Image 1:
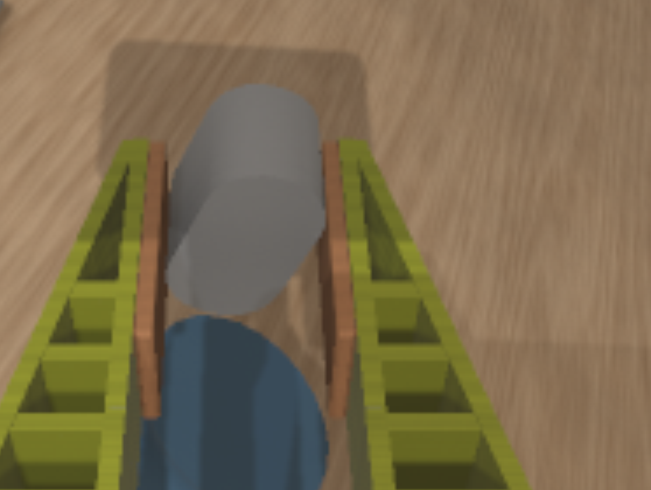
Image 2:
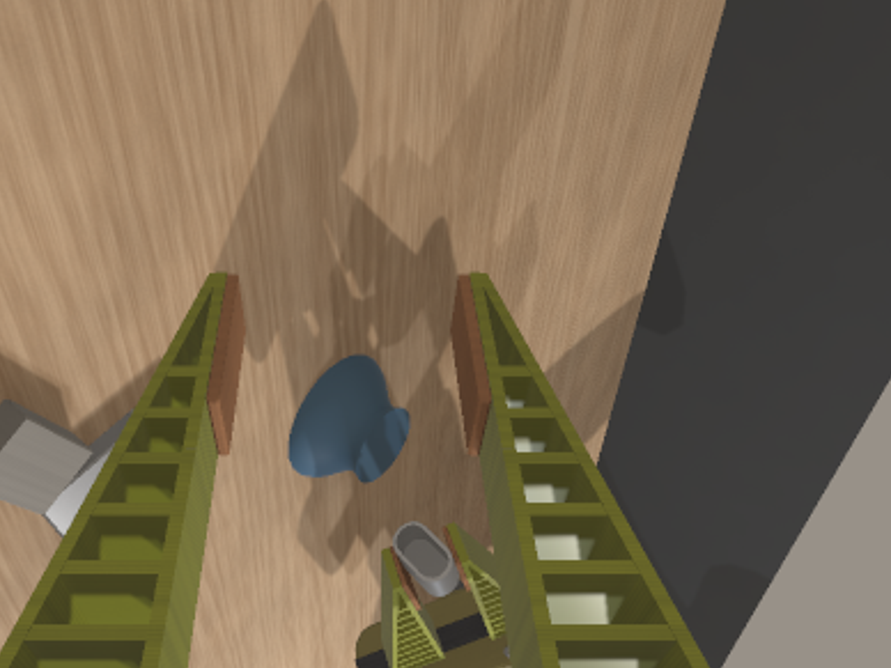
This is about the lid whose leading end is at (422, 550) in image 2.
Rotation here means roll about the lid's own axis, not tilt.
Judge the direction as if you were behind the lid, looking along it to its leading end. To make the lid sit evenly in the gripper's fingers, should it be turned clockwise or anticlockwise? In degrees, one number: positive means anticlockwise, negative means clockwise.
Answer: 23.5
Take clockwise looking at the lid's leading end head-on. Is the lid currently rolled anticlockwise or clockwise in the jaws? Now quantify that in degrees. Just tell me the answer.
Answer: Anticlockwise, 23.5°
